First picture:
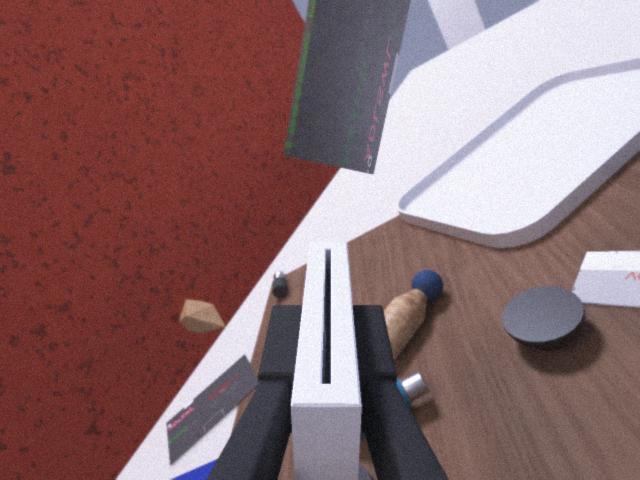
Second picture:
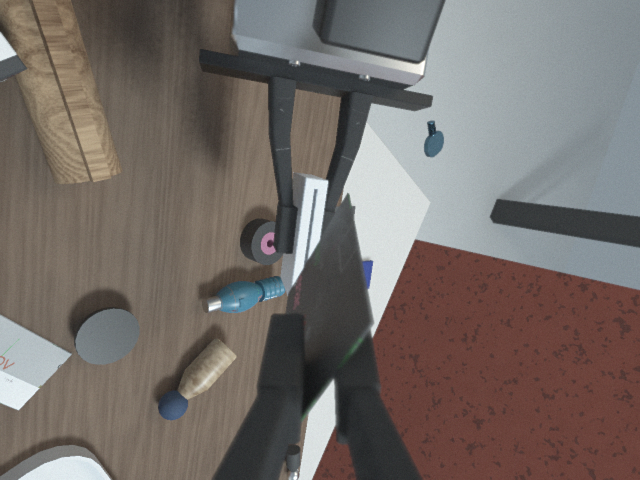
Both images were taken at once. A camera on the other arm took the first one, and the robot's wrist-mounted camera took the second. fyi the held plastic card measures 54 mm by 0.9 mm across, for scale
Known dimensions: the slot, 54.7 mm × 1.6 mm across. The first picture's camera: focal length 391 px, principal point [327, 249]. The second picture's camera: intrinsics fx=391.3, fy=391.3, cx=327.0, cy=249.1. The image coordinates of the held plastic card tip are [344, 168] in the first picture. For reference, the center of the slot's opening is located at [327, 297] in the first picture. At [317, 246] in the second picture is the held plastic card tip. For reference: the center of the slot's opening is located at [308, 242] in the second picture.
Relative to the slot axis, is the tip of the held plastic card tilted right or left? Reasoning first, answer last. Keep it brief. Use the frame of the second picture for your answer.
Tip at [317, 246]
50 mm back along its center line: [314, 315]
If it were straight, that would be at [350, 285]
The difference has a component of 34.1 px left
At about 3.13 px/mm, that's 34.1 / 3.13 = 10.9 mm
Its back end leans asin(10.9 / 50) = 13° that way, so its tip points right
Final answer: right
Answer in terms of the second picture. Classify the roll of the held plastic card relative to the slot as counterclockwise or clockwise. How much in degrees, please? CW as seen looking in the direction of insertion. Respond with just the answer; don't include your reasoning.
19 degrees clockwise
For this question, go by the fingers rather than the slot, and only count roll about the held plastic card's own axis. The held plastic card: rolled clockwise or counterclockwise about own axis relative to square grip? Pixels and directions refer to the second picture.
clockwise
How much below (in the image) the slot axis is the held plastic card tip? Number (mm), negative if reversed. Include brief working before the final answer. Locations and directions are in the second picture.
Tip at [317, 246], slot at [308, 242]
Gap along the axis ≈ 31.9 mm
Pushed straight in, it lands at [304, 230]
Its miss has a component of 11.8 px up in the image
Scale that way ≈ 1.92 px/mm
Offset = 11.8 / 1.92 = 6.1 mm
Final answer: -6.1
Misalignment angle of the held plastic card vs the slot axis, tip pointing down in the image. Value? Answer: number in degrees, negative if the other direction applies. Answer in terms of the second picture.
-11
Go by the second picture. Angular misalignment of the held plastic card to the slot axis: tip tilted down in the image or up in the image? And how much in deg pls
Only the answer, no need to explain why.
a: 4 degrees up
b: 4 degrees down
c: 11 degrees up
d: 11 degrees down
c
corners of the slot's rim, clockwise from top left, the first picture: [325, 249], [331, 249], [331, 379], [321, 379]
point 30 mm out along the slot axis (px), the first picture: [327, 170]
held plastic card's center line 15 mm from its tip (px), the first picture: [360, 84]
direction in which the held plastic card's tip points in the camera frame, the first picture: [-0.19, 0.96, 0.20]
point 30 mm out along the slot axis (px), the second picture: [321, 258]
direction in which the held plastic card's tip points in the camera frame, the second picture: [-0.01, -0.44, 0.90]
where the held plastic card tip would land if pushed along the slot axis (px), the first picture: [341, 311]
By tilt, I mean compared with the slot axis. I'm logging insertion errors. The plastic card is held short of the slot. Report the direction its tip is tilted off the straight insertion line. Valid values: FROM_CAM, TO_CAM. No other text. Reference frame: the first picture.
TO_CAM
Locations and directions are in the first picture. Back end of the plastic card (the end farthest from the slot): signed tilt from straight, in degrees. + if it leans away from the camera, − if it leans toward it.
13°
